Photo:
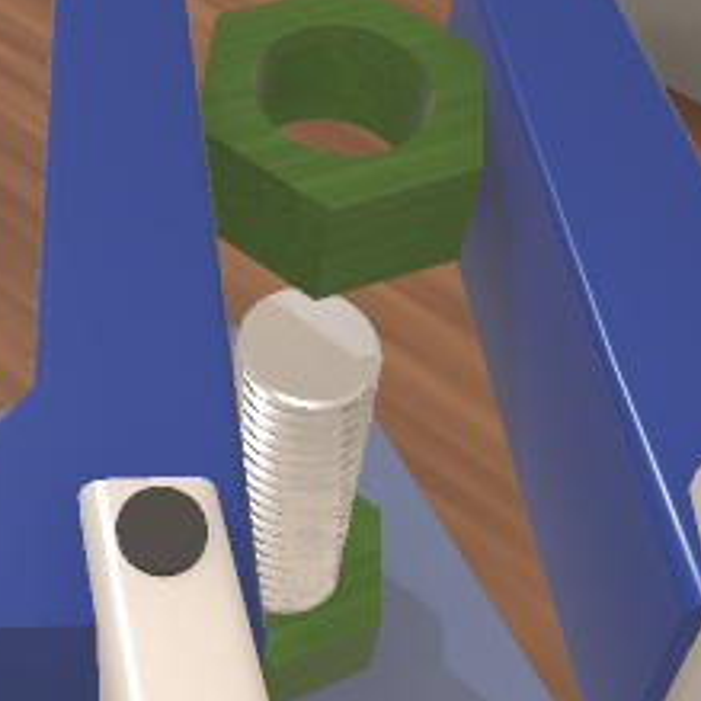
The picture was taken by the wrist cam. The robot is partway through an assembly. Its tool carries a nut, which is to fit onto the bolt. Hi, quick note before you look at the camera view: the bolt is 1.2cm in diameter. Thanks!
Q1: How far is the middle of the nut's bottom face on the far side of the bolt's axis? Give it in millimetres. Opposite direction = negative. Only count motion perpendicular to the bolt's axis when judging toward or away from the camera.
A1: +1.7

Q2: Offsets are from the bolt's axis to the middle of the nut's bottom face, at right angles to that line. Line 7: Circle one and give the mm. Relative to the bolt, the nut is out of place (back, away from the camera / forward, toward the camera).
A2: Back, away from the camera, 1.7 mm

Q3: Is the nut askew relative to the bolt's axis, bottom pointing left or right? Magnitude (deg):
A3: left, 1°

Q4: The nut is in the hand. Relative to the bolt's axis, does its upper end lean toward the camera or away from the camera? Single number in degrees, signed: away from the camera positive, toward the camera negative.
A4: 0

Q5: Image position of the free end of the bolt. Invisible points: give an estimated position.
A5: (309, 343)

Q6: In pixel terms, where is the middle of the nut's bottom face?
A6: (327, 181)

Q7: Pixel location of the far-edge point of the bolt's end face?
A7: (317, 286)

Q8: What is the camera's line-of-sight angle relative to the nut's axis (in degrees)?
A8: 41°

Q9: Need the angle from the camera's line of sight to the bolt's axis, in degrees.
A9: 35°

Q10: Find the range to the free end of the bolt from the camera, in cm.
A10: 12.9 cm

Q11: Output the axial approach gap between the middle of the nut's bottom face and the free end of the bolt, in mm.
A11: 18.0 mm

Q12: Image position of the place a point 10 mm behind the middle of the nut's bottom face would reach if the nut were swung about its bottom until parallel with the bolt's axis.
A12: (340, 88)

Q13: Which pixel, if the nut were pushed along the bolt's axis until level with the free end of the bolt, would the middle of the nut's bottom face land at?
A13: (306, 325)
